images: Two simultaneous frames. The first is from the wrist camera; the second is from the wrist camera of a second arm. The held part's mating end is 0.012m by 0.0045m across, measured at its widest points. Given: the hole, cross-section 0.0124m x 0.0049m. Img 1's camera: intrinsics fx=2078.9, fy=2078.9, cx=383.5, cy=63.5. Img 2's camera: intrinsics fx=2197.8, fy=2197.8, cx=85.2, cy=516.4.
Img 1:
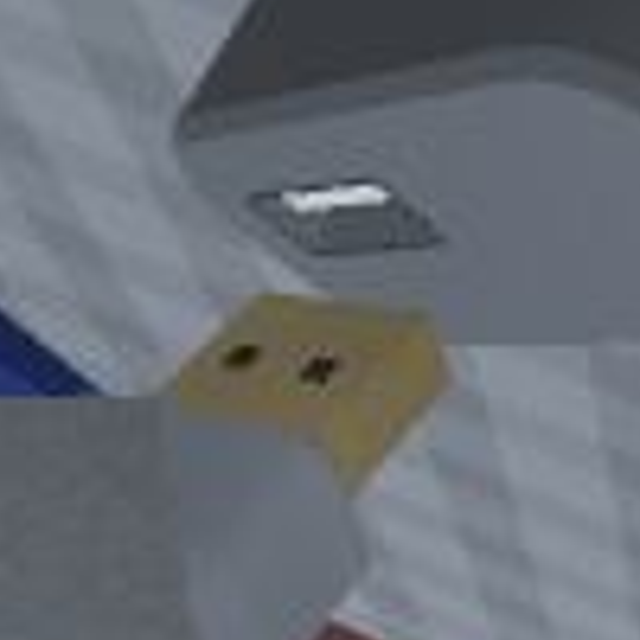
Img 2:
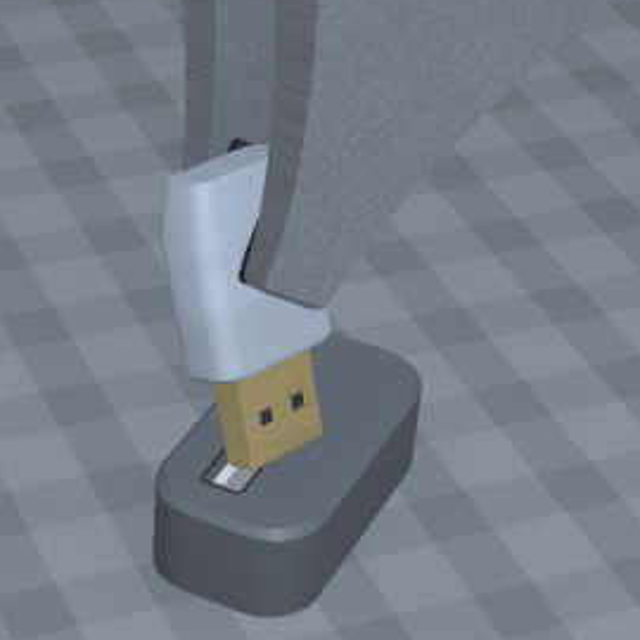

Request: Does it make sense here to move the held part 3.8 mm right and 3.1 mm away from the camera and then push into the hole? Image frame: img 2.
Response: Not yet. That move goes the wrong way. Tilt the held part's rear end 14° right and 17° towards the camera, pivoting on its leading end. Roll it 18° counterclockwise, as seen from its rear end. Move the held part 3.8 mm left and 3.1 mm away from the camera. Then guide it straight in.
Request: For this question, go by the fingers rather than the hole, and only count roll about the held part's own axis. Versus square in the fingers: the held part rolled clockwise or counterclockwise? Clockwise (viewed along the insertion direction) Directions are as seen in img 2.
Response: counterclockwise
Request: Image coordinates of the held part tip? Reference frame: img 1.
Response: [356, 332]
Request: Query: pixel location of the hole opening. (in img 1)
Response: [342, 219]
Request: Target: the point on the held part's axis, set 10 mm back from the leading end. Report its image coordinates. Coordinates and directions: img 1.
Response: [245, 450]
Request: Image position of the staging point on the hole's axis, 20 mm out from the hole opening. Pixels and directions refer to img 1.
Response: [155, 553]
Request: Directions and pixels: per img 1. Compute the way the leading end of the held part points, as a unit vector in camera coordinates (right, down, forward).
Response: [0.55, -0.51, 0.66]
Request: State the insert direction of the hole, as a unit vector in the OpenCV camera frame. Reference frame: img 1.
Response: [0.45, -0.79, 0.42]
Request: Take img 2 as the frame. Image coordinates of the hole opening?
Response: [243, 457]
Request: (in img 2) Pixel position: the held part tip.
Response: [276, 450]
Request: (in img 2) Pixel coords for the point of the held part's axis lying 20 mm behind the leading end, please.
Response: [248, 291]
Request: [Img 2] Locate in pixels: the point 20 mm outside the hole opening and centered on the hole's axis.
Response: [253, 323]
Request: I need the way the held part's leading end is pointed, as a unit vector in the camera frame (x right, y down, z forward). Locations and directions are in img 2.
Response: [0.19, 0.91, 0.37]
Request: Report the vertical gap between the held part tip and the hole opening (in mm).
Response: 4.0
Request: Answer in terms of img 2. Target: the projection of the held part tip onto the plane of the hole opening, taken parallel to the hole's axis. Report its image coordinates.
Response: [273, 476]
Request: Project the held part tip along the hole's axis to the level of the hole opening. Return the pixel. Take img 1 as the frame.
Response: [389, 270]
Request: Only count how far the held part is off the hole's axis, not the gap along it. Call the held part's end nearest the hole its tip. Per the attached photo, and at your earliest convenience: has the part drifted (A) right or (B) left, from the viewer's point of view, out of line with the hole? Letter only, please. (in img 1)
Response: A
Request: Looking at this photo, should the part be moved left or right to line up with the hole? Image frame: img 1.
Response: It should be moved left.
